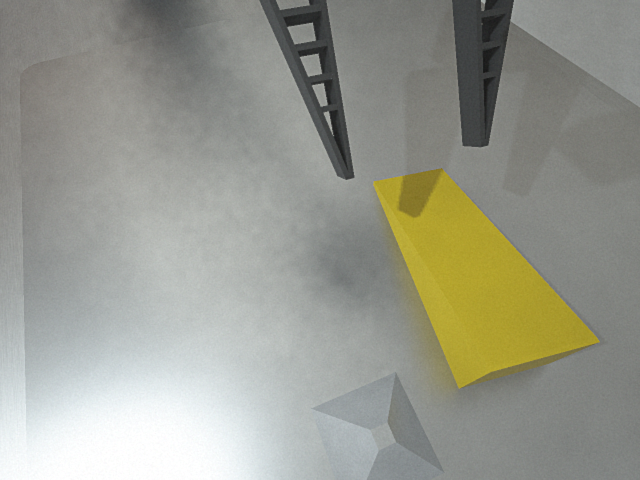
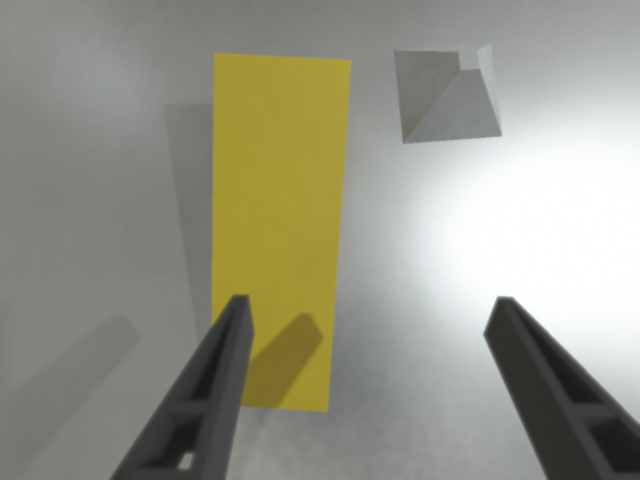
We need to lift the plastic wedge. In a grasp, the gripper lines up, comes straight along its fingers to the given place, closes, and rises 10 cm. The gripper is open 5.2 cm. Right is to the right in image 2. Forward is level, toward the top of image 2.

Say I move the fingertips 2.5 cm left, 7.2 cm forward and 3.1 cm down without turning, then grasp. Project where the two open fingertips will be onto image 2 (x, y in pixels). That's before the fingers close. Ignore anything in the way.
(197, 78) and (359, 78)

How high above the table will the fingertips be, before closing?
3.4 cm

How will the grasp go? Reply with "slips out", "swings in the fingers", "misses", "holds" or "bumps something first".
holds
